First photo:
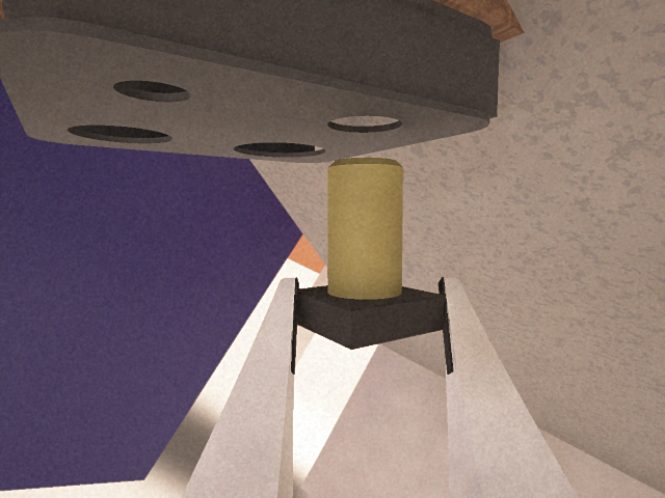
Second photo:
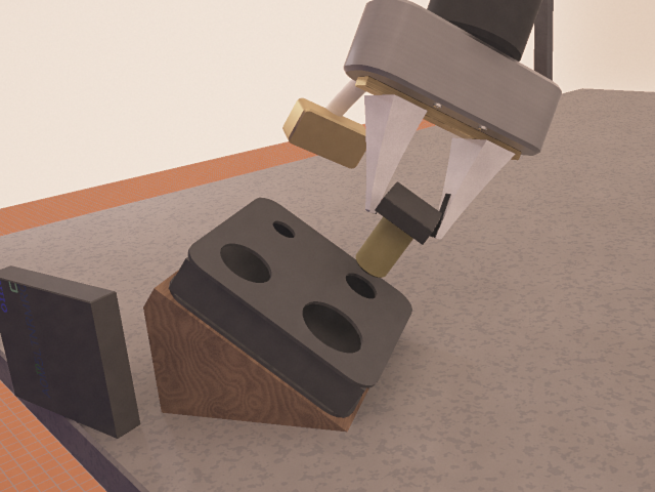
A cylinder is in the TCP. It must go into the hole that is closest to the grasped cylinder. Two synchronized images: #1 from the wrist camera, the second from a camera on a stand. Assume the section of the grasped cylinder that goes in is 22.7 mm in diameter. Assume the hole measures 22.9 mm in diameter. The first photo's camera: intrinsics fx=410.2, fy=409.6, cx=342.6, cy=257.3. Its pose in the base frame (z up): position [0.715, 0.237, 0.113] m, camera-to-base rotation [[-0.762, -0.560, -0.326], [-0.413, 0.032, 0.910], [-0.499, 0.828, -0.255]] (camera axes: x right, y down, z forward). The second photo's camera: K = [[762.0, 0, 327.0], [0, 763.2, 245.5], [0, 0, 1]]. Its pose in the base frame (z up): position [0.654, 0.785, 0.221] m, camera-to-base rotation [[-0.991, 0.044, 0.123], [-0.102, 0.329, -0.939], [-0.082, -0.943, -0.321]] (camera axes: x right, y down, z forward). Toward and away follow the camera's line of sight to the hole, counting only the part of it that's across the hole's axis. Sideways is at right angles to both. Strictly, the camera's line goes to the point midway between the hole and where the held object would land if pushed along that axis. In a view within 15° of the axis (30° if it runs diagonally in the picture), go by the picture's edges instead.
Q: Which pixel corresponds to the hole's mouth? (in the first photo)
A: [364, 125]
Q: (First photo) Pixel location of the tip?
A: [365, 161]
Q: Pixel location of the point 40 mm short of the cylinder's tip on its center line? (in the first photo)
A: [364, 294]
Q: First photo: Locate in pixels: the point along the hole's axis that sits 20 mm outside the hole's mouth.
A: [364, 190]
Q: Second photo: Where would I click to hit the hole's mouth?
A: [361, 285]
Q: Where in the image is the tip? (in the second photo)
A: [369, 267]
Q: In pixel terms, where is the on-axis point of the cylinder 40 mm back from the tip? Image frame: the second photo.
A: [405, 218]
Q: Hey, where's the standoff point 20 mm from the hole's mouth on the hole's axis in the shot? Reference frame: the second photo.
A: [378, 262]
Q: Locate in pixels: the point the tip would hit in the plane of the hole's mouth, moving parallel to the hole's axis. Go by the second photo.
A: [359, 280]
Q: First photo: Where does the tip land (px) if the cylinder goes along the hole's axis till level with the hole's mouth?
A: [365, 121]
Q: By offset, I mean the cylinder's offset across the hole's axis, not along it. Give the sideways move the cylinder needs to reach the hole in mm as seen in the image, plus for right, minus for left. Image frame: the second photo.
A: +2.7 mm
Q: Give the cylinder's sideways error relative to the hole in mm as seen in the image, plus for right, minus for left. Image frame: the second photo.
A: -2.7 mm
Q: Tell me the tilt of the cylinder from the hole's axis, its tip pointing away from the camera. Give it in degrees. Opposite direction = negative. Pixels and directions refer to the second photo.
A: 0
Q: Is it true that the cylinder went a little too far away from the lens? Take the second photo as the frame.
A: Yes
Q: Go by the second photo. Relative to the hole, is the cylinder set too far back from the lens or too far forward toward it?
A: Too far back from the lens, 3.9 mm.
